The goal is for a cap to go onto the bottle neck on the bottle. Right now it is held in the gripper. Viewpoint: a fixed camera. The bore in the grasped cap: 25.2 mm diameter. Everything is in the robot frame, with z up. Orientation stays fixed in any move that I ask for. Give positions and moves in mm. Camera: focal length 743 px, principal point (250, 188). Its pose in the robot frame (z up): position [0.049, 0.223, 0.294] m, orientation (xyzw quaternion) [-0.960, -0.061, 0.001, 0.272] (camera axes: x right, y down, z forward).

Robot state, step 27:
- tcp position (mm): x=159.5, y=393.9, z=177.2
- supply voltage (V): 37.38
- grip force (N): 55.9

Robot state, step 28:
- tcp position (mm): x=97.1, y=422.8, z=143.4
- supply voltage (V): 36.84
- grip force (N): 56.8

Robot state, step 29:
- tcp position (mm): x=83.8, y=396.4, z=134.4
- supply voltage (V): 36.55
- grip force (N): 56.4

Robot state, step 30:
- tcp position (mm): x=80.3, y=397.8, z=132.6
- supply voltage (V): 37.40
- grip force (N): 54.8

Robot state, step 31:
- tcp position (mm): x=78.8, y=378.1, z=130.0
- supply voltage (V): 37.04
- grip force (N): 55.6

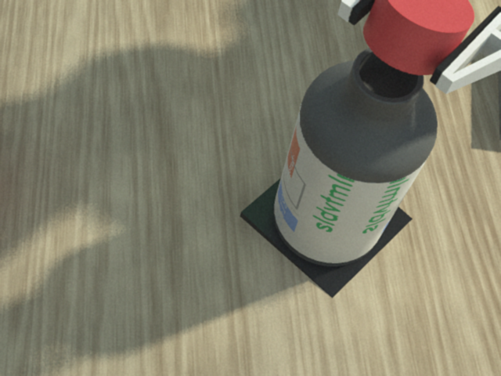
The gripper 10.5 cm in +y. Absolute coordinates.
x=78.8, y=483.1, z=130.0
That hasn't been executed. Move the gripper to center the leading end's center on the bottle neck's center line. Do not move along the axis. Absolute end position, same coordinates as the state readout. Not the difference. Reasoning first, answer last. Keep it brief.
Now at x=78.8, y=378.1, z=130.0
Move by x=-1.7, y=-0.9, z=0.1
x: 78.8 - 1.7 = 77.1
y: 378.1 - 0.9 = 377.2
z: 130.0 + 0.1 = 130.1
Final answer: x=77.1, y=377.2, z=130.1
